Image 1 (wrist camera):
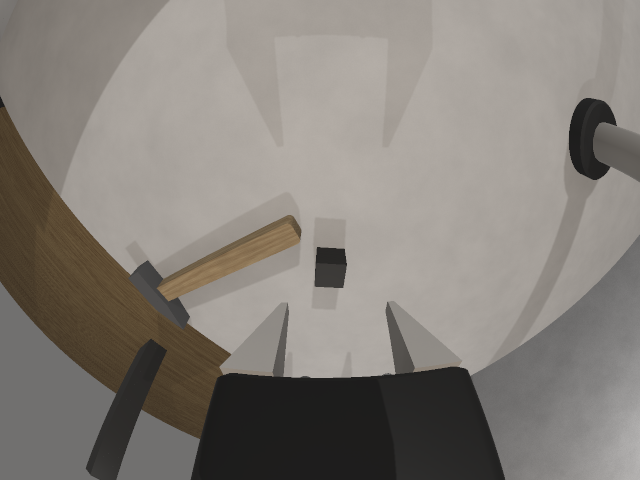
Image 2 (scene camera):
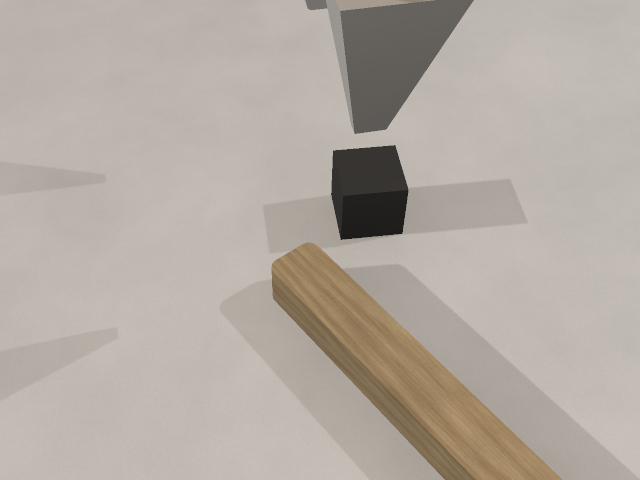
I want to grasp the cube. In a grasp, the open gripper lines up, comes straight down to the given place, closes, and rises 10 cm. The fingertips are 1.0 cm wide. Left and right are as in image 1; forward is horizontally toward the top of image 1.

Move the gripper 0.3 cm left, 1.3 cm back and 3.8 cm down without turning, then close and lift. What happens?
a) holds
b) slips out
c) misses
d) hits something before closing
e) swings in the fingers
c

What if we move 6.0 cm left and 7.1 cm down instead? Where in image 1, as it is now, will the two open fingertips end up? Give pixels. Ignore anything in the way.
[231, 249] and [301, 249]

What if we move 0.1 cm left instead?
[287, 307] and [385, 305]

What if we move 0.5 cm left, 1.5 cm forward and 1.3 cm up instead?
[275, 304] and [386, 303]

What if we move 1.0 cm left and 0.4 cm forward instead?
[272, 302] and [372, 302]
